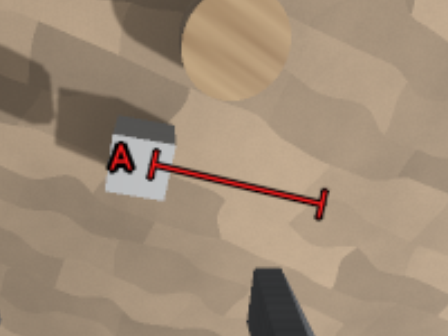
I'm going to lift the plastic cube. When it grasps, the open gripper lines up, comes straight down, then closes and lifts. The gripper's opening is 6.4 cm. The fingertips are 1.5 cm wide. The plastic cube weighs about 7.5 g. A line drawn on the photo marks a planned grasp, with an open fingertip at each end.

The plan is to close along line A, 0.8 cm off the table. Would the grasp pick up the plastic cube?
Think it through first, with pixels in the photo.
Open fingertips: (153, 164) and (321, 204)
Way in: a finger hits the plastic cube at (157, 156).
Answer: No
